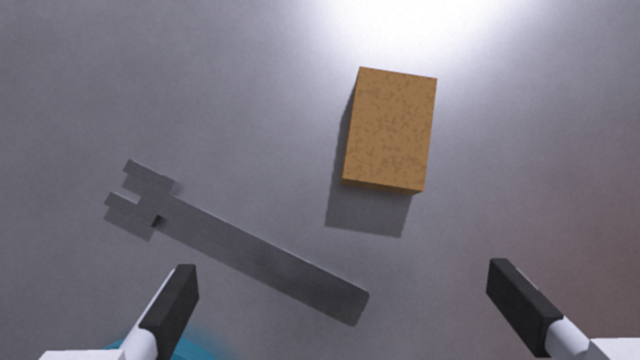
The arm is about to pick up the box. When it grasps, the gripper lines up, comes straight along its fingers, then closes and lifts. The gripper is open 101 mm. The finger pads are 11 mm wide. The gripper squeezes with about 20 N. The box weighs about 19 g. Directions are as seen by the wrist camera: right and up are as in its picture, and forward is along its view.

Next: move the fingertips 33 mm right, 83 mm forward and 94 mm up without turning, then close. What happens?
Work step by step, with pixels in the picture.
Open fingertips: (303, 76) and (481, 74)
Their height above the table: 31 mm
Way in: clear.
Between the pads: nothing. They close 4 mm short of it.
Answer: The fingers miss it, and close on air.

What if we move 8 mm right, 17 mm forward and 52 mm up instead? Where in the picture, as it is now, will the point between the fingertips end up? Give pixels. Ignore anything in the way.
(360, 134)

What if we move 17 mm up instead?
(343, 229)

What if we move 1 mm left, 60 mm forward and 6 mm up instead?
(334, 235)
